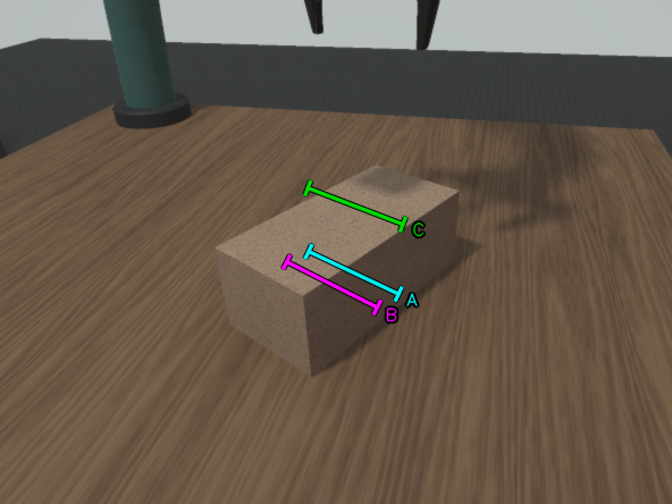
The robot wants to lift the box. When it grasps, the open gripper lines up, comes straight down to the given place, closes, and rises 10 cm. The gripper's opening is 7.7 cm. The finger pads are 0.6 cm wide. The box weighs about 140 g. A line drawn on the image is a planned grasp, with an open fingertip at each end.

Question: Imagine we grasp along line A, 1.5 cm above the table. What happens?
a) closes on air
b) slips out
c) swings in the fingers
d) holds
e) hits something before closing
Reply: d
